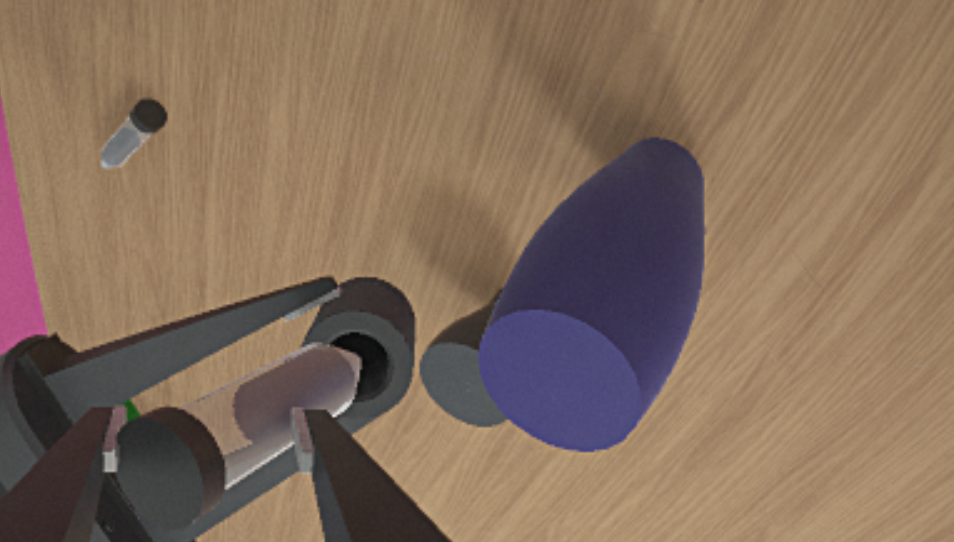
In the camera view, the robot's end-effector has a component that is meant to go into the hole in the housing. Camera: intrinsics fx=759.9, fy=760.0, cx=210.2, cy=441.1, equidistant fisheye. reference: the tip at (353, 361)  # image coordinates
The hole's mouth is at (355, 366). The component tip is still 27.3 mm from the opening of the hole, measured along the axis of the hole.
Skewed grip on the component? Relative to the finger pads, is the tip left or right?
right

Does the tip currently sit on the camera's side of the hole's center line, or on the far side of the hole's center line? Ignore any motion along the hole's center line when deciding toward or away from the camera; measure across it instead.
camera's side

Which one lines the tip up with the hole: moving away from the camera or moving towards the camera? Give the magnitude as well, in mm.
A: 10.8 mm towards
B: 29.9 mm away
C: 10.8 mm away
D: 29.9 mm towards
C

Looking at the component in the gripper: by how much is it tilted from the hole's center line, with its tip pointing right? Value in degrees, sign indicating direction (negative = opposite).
+21.6

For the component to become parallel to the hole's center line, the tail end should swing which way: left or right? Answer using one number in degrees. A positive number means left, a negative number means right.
-21.6

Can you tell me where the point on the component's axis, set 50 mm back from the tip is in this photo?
(242, 425)

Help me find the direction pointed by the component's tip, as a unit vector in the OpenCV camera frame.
[0.61, -0.34, 0.72]

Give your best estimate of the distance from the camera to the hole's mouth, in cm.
22.7 cm

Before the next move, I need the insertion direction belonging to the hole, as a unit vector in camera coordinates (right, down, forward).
[0.26, -0.42, 0.87]

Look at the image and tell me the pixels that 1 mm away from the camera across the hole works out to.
3.2

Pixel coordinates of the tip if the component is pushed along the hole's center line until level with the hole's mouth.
(362, 332)
